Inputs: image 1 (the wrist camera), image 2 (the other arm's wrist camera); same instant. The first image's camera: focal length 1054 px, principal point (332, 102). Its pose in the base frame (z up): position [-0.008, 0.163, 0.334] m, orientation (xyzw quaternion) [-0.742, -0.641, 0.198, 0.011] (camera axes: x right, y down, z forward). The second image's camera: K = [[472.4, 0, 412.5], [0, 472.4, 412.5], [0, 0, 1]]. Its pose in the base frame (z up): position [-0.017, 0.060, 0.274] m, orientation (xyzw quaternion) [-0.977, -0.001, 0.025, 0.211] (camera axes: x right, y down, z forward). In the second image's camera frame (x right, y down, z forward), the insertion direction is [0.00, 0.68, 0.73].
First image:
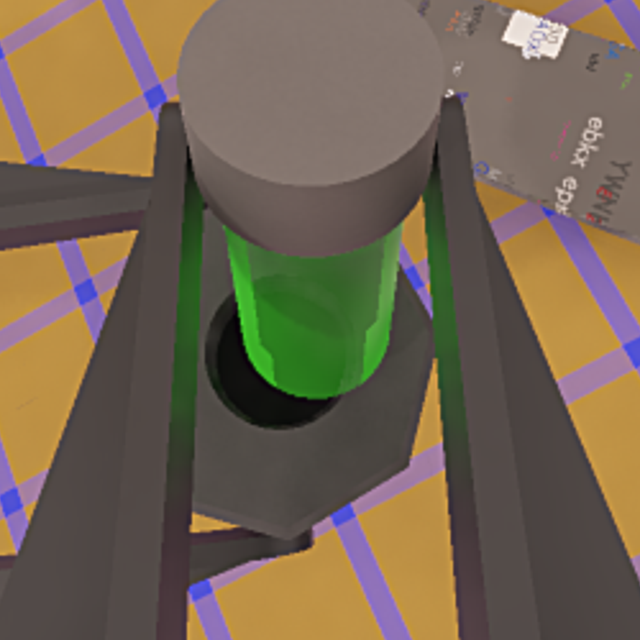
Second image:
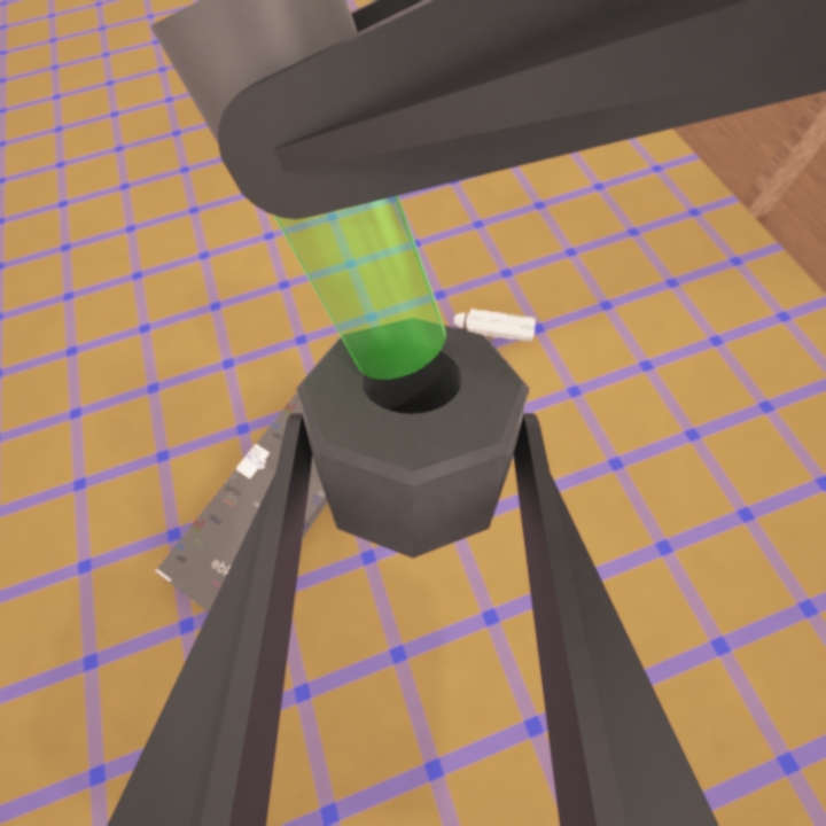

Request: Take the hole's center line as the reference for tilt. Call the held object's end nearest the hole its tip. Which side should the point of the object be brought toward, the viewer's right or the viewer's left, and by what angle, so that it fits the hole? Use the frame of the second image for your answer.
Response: The viewer's left, 18°
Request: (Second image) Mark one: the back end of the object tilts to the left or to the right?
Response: left
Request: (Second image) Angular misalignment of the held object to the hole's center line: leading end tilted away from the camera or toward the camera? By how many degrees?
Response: Toward, 1 deg
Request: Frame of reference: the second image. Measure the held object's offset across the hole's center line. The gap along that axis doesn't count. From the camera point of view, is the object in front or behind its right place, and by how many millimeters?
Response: Behind, 6 mm
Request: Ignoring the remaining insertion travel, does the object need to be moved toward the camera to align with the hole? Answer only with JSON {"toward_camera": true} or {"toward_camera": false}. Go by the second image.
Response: {"toward_camera": true}
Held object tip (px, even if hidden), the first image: (316, 328)
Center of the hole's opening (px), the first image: (280, 350)
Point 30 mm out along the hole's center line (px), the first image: (279, 338)
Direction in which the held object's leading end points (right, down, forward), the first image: [0.00, 0.56, 0.83]
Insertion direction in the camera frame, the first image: [-0.04, 0.27, 0.96]
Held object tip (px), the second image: (401, 348)
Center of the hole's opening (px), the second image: (411, 377)
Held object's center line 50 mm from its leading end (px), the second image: (292, 106)
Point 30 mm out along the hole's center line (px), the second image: (410, 252)
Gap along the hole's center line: 4 mm
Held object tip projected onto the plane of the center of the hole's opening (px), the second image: (401, 360)
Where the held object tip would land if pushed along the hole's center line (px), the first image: (315, 330)
